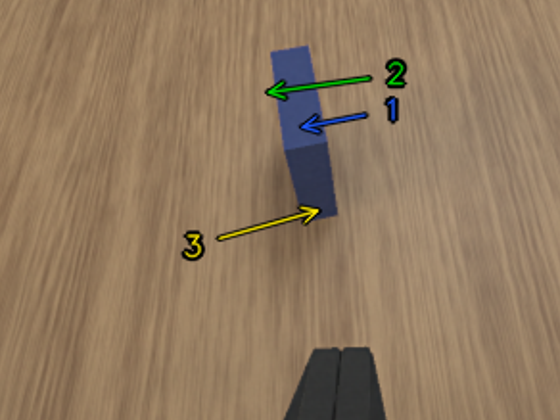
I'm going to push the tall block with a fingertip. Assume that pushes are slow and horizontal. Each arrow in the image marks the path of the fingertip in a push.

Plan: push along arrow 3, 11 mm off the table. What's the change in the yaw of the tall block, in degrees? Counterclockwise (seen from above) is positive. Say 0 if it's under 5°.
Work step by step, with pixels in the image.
The push goes from (219, 238) to (317, 210).
In the image, it goes mostly right.
The center of mass is at (305, 137). Projected to the push's height, it's at (311, 165).
The push's line passes below the center of mass.
Pushing right, below the center of mass, turns it counterclockwise.
Answer: 22
